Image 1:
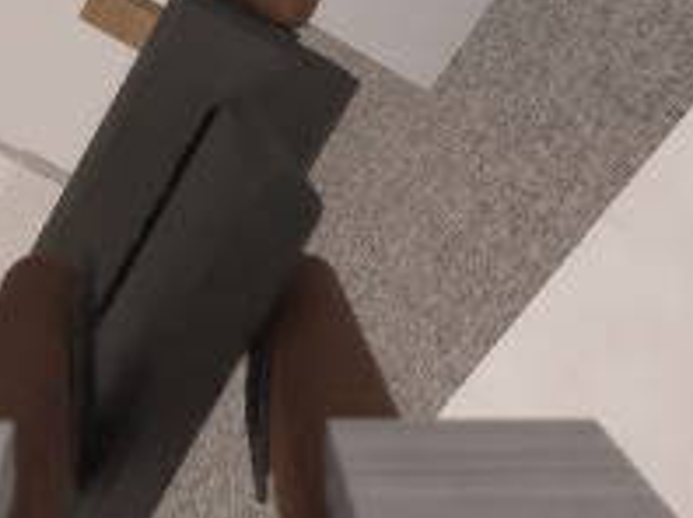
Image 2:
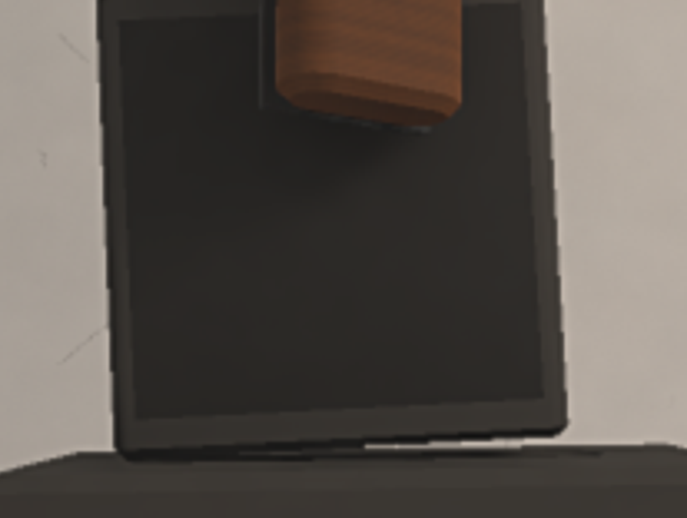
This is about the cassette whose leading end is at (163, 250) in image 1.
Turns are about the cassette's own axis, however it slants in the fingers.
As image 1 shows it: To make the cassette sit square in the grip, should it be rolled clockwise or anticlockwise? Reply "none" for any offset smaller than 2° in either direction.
Anticlockwise
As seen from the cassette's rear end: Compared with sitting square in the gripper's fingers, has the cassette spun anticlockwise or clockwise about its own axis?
Clockwise
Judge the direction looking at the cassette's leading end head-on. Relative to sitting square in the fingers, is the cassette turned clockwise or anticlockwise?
Anticlockwise
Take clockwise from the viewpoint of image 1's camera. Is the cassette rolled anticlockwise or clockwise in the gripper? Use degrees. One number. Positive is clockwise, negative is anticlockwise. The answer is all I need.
+28
